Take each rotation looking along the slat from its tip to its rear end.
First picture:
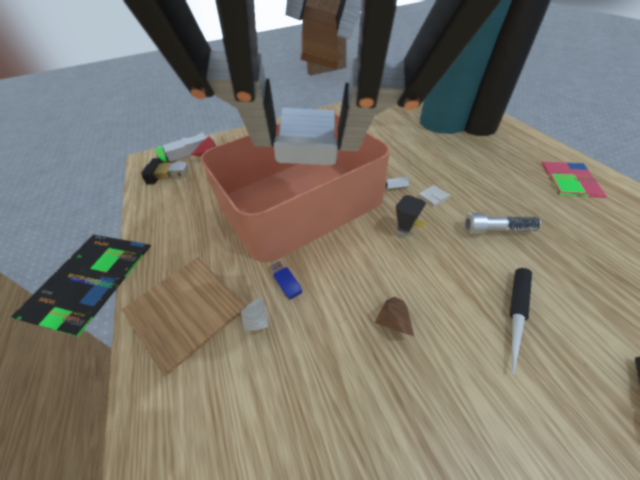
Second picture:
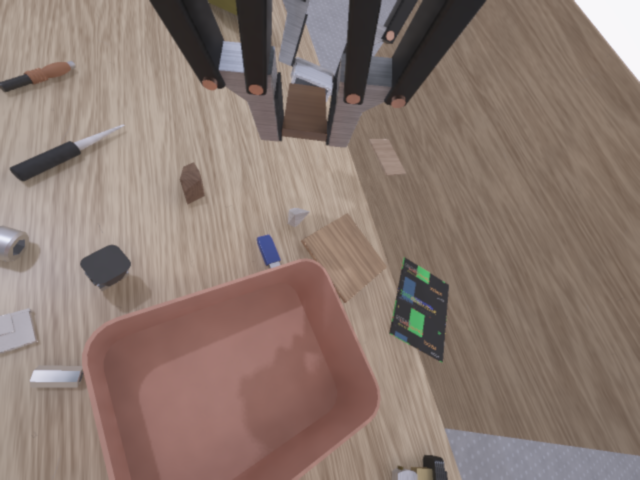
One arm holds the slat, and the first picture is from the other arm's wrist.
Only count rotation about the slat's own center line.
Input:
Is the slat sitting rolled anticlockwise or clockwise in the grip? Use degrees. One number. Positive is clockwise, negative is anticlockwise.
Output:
-3
